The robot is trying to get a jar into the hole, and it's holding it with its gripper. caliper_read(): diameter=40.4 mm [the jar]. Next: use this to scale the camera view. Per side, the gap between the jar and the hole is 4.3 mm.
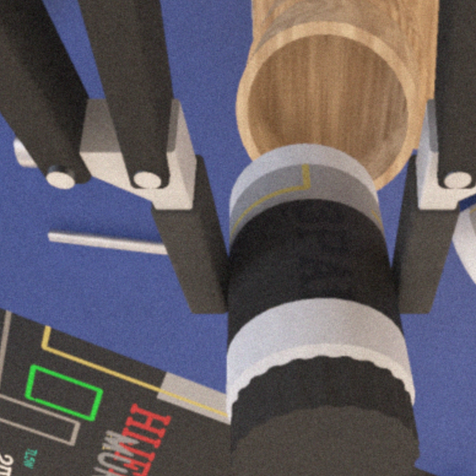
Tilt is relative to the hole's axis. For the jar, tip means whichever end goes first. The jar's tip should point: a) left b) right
b
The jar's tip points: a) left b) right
a
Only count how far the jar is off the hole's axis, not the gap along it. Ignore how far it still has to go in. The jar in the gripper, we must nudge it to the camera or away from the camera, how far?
To the camera, 10.0 mm.
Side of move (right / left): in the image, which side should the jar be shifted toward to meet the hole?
Right
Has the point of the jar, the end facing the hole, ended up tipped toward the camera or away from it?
Toward the camera
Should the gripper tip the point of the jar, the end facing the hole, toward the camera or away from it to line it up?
Away from it
